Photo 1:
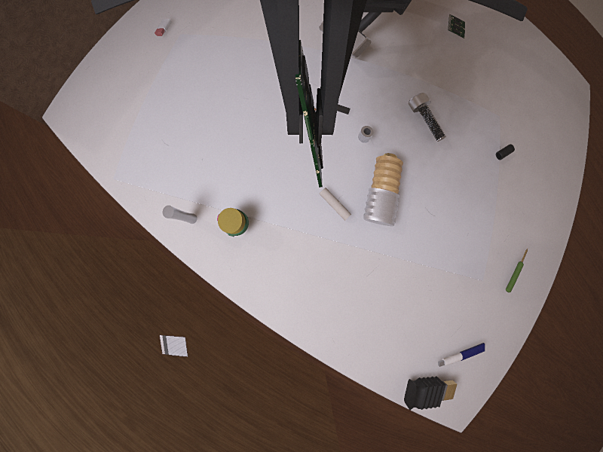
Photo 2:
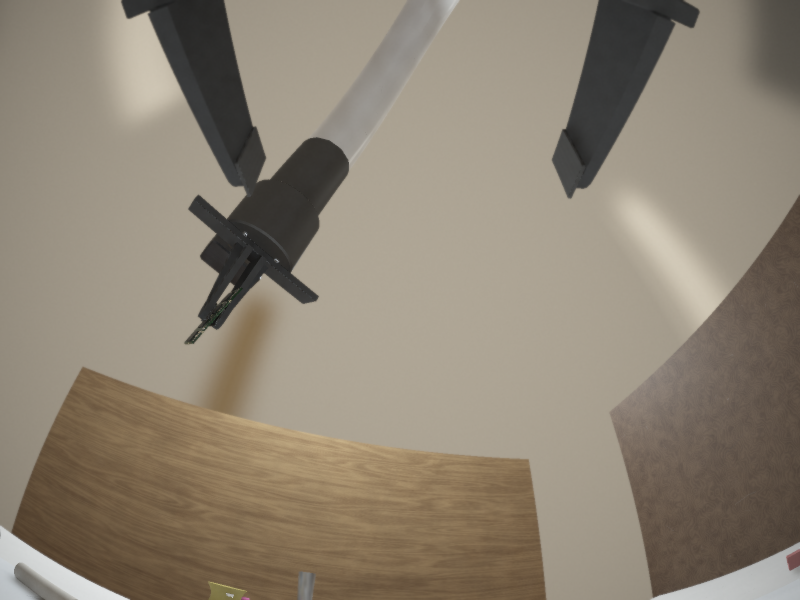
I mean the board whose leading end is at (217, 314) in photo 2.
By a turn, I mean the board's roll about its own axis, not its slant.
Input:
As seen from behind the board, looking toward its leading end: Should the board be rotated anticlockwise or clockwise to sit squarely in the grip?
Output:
Clockwise

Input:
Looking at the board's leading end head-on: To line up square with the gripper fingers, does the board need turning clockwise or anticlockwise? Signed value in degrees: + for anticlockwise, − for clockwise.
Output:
10

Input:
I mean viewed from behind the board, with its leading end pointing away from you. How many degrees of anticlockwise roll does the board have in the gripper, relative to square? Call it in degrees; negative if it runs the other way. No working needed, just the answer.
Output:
10

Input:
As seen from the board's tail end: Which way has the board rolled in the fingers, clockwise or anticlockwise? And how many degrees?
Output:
10° anticlockwise
